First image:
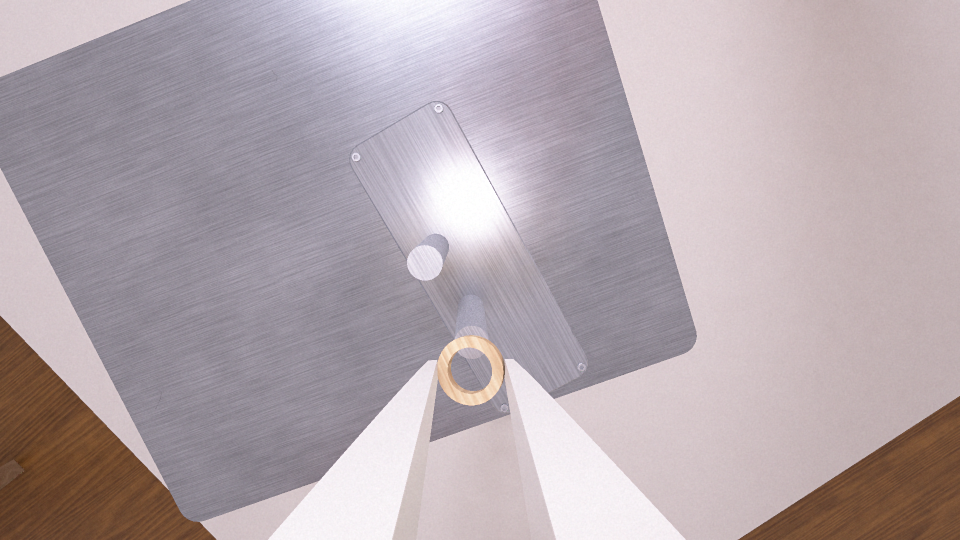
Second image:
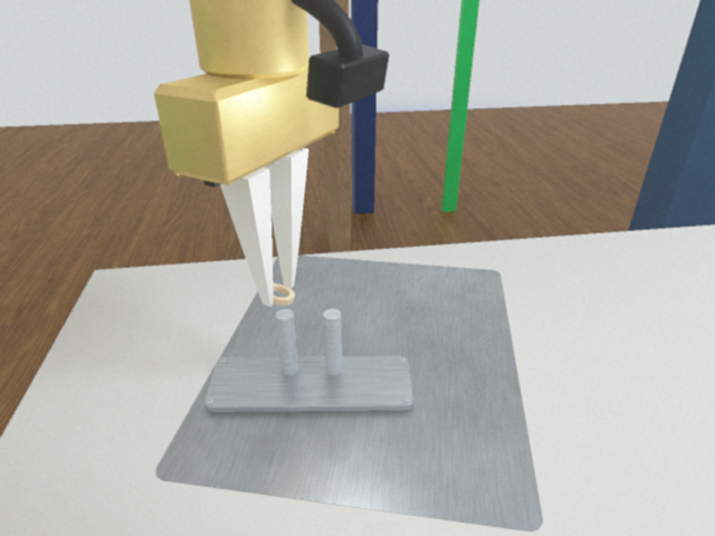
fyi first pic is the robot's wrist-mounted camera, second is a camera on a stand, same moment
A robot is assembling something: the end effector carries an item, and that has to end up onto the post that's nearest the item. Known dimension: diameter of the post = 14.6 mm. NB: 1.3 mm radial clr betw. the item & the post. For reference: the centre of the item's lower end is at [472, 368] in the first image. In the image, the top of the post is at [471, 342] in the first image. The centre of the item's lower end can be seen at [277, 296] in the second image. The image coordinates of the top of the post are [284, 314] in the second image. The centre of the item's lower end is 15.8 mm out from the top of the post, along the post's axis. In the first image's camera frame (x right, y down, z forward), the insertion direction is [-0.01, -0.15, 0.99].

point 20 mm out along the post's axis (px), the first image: [472, 359]
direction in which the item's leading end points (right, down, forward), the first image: [0.22, 0.05, 0.97]
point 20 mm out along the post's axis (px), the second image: [282, 294]
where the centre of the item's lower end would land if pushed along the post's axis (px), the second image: [279, 312]
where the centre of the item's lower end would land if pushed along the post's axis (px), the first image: [472, 354]

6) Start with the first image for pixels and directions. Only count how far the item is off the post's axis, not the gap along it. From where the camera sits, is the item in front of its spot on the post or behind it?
behind

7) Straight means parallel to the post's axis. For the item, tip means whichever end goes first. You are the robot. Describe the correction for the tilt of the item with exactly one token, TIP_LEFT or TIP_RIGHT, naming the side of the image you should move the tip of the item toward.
TIP_LEFT

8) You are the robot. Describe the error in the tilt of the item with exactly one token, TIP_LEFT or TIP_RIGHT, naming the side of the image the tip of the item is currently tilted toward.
TIP_RIGHT

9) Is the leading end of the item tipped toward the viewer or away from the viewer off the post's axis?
away

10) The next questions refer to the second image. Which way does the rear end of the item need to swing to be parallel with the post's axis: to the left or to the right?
left
